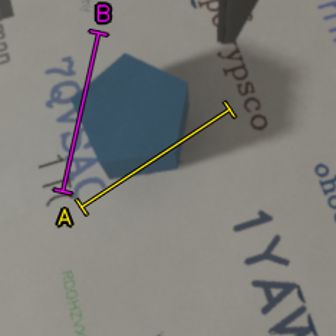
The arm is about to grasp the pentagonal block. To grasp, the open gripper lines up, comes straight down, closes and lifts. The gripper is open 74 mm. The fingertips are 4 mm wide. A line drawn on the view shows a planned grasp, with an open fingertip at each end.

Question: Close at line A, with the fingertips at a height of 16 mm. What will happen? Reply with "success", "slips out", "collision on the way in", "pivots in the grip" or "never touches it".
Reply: slips out
